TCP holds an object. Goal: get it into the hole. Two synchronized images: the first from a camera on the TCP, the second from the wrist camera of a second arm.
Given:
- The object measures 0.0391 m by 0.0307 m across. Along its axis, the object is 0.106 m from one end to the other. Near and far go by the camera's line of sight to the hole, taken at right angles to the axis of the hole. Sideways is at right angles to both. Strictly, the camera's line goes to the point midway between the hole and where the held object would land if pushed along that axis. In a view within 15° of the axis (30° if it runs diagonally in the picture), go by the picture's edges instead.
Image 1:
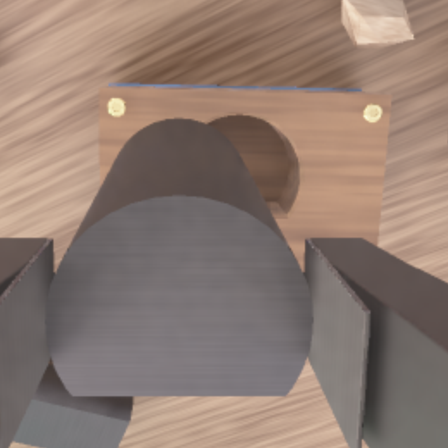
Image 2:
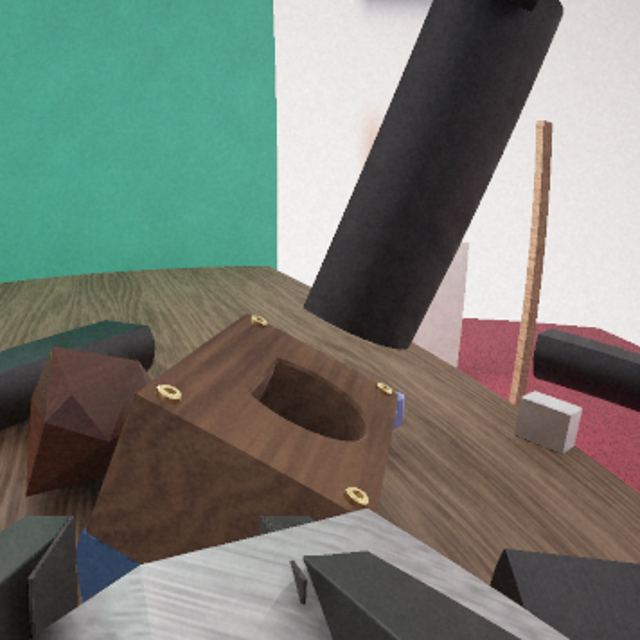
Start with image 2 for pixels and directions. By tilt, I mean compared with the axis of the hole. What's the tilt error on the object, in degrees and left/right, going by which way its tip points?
2.2° right
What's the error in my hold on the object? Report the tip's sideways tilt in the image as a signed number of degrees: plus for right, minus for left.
2.2°
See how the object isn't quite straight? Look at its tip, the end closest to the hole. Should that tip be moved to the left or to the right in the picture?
Left
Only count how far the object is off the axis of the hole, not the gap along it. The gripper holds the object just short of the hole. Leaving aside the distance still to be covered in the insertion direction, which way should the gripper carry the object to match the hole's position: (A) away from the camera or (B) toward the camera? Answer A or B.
B
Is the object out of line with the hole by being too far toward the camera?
No
